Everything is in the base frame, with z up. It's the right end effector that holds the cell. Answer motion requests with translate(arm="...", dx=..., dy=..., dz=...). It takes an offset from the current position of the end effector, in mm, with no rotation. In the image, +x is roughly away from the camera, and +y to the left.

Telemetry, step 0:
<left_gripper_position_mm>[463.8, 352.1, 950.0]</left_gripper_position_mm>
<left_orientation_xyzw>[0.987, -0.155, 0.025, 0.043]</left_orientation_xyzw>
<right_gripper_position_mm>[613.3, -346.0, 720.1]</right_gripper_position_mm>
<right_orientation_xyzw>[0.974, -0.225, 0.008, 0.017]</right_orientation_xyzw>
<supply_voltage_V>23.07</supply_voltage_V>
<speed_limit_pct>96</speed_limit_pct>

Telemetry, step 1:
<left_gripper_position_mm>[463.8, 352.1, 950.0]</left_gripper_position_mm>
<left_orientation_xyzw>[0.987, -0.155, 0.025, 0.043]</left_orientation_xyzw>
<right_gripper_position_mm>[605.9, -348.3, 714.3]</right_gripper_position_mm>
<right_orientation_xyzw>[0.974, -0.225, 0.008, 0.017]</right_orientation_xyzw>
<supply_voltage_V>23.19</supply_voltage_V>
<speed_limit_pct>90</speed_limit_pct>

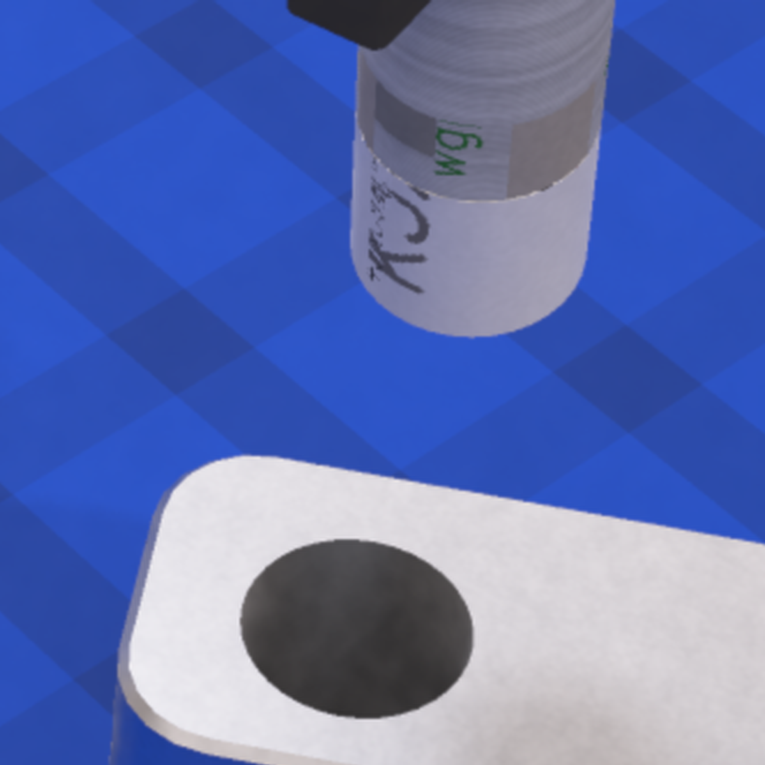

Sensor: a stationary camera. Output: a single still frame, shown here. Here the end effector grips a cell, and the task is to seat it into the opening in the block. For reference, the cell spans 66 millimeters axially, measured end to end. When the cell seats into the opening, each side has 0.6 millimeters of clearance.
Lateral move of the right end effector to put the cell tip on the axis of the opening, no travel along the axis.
translate(arm="right", dx=-7.9, dy=4.2, dz=0.0)
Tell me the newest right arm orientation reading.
[0.974, -0.225, 0.008, 0.017]
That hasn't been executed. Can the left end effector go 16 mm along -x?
translate(arm="left", dx=-16.0, dy=0.0, dz=0.0)
